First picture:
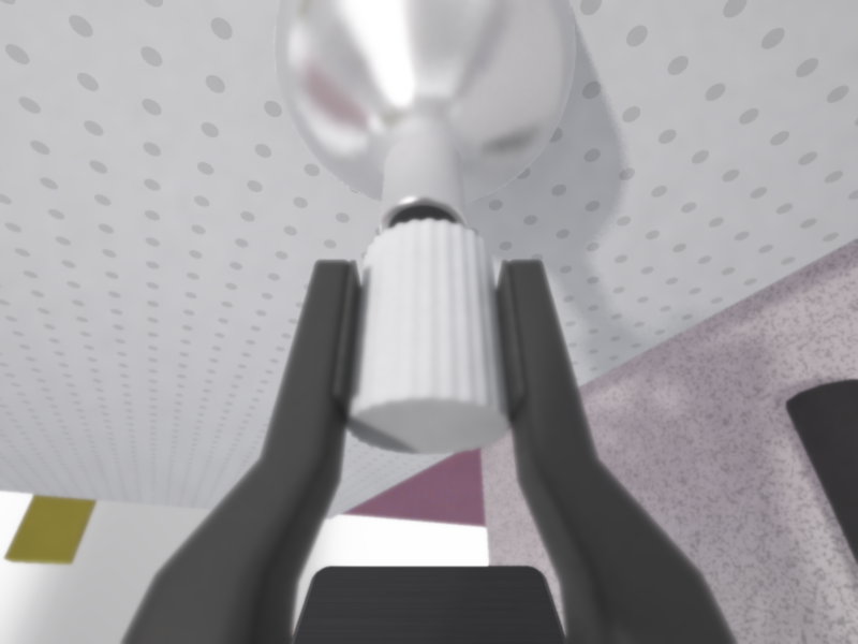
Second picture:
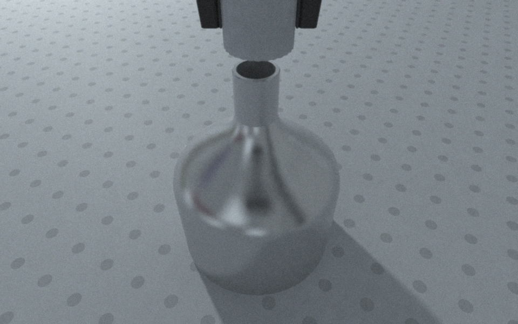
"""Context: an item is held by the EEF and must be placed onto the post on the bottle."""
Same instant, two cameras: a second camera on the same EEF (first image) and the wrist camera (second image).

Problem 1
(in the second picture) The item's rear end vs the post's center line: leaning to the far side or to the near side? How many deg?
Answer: 0.0°
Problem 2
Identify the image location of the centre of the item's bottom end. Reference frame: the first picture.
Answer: [428, 266]
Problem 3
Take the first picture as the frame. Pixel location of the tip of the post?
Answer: [423, 232]
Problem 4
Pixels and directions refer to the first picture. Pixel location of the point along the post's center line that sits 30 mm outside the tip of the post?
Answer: [421, 409]
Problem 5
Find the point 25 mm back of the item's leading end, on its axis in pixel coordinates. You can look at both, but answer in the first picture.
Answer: [428, 426]
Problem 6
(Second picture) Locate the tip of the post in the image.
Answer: [255, 68]
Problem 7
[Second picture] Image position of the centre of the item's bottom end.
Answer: [258, 44]
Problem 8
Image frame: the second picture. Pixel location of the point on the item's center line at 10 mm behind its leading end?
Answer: [258, 6]
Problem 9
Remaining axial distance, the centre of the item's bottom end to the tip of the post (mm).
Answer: 7 mm
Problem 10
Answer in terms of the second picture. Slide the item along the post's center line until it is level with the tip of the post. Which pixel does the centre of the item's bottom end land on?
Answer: [258, 68]
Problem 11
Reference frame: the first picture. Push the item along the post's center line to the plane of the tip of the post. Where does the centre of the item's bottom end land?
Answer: [428, 232]
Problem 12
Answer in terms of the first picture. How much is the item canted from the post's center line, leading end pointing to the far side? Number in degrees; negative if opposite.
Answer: 0.0
